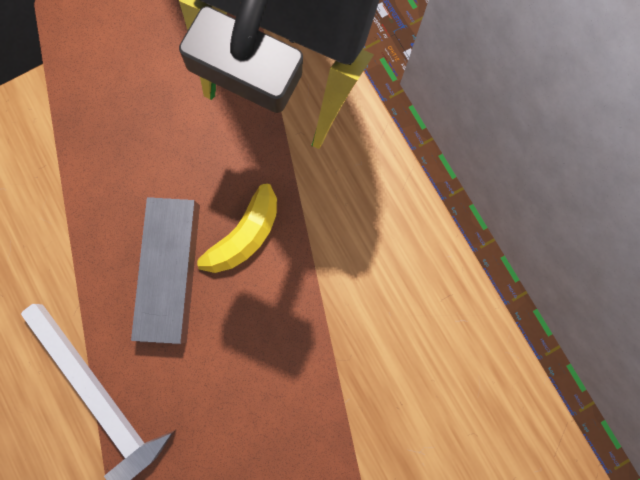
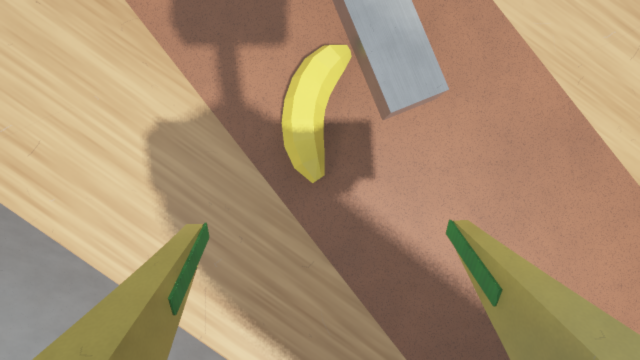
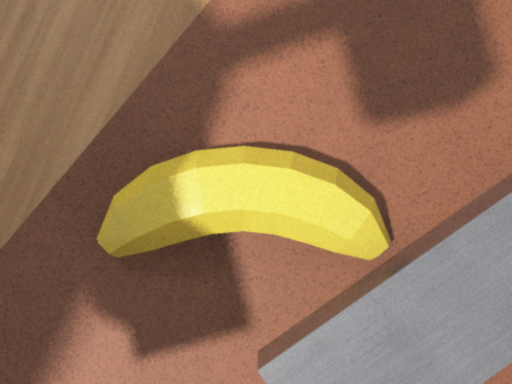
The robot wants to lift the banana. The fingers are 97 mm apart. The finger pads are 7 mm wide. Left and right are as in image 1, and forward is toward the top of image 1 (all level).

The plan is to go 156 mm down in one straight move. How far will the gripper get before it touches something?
About 141 mm
